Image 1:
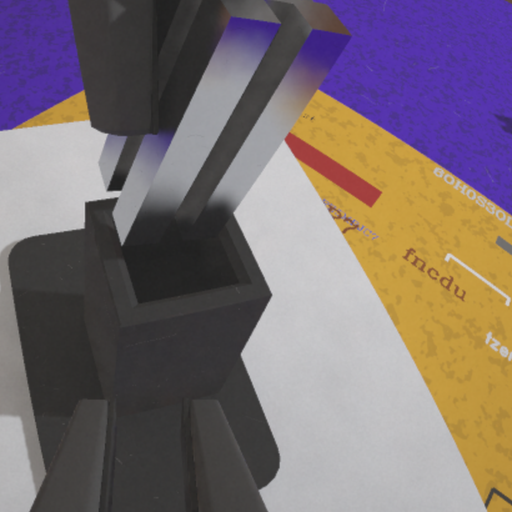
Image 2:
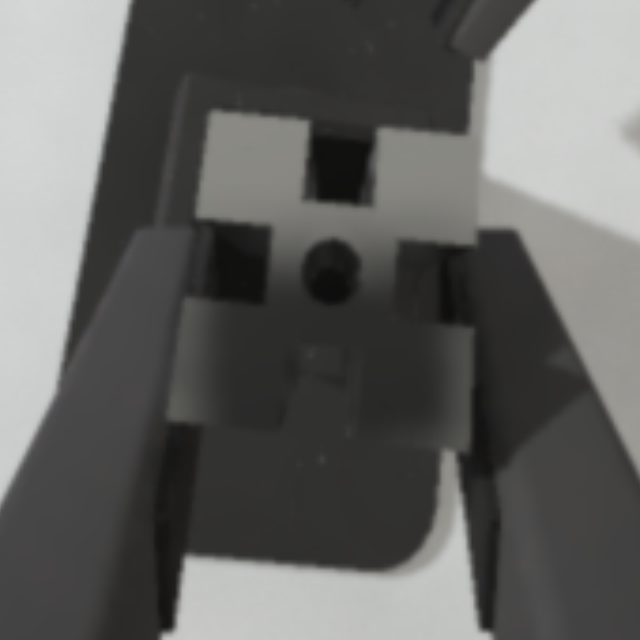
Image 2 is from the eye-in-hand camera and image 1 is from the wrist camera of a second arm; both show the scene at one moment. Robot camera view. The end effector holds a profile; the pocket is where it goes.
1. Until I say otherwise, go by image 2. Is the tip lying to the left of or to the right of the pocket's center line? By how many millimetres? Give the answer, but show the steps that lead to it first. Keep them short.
Tip at (330, 287), pocket at (295, 225)
Gap along the axis ≈ 9.2 mm
Pushed straight in, it lands at (318, 278)
Its miss has a component of 23.1 px to the right
Scale that way ≈ 8.2 px/mm
Offset = 23.1 / 8.2 = 2.8 mm
=> right, 2.8 mm

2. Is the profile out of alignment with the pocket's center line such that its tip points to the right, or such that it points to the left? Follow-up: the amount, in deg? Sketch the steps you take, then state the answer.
Tip at (330, 287)
50 mm back along its center line: (331, 271)
If it were straight, that would be at (444, 378)
The difference has a component of 108.1 px to the left
At about 14.09 px/mm, that's 108.1 / 14.09 = 7.7 mm
Its rear end leans asin(7.7 / 50) = 9° that way, so its tip points to the right
=> right, 9 degrees

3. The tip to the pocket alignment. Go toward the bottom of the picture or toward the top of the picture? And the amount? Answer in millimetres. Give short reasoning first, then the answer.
Tip at (330, 287), pocket at (295, 225)
Gap along the axis ≈ 9.2 mm
Pushed straight in, it lands at (318, 278)
Its miss has a component of 53.0 px toward the bottom of the picture
Scale that way ≈ 8.94 px/mm
Offset = 53.0 / 8.94 = 5.9 mm
=> up, 5.9 mm

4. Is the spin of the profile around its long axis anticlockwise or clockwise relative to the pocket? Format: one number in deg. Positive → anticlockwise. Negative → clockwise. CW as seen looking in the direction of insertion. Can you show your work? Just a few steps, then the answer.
Across its tip, its midline runs from (241, 278) to (419, 297)
Matched to the pocket, that would run from (242, 276) to (418, 299)
So it's rolled about 1° anticlockwise
=> 1

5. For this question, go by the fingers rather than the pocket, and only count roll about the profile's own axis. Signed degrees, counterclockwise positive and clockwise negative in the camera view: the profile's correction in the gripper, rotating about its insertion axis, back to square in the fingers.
5°

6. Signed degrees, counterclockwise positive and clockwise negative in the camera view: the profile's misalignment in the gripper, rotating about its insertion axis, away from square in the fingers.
-5°

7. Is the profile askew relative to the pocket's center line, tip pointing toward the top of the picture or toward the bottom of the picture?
down

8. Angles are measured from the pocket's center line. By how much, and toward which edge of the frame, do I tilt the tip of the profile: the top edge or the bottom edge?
8° toward the top edge
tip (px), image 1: (156, 199)
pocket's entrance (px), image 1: (175, 246)
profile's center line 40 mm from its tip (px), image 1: (236, 41)
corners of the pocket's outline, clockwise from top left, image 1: (112, 214), (206, 200), (241, 278), (138, 299)
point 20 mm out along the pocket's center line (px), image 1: (190, 179)
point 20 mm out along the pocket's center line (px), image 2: (319, 239)
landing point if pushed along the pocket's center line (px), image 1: (151, 228)

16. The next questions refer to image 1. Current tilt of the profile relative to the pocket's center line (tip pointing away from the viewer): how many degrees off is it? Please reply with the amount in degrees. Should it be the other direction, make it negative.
2

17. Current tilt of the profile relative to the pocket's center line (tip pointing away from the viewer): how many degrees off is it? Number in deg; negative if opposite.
2
